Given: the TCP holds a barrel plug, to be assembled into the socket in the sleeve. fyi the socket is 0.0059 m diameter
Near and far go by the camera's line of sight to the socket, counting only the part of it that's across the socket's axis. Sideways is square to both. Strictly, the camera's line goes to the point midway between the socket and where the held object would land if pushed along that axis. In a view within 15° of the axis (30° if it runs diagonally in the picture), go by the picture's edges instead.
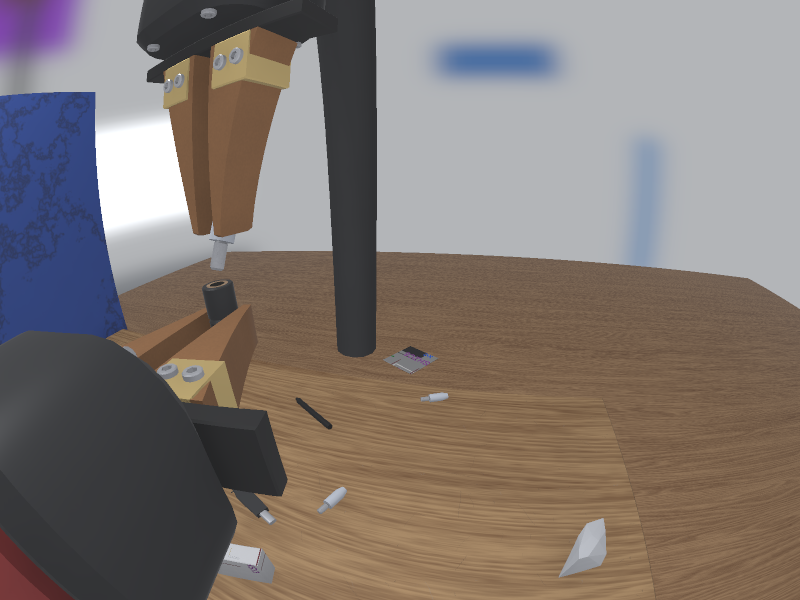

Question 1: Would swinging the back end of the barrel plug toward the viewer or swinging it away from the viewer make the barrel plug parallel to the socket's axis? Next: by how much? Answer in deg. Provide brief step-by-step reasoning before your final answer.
If it were straight, the barrel plug would be seen about 78° from end-on
It's seen about 90° from end-on
Its back end leans 90 - 78 = 12° away from the viewer, so its tip points toward the viewer
Answer: Toward, 12 degrees

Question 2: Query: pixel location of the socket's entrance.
(217, 284)

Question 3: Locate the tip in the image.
(216, 270)

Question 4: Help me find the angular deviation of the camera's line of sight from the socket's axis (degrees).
75 degrees

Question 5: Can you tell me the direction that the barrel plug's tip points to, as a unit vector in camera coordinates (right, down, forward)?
[-0.16, 0.99, 0.01]

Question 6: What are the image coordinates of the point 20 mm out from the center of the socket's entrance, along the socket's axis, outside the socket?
(208, 231)

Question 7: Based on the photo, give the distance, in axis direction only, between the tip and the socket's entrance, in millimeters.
4.7 mm

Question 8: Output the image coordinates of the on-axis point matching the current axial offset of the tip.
(214, 272)

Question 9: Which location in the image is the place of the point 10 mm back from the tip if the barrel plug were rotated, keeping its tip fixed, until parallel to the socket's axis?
(212, 244)
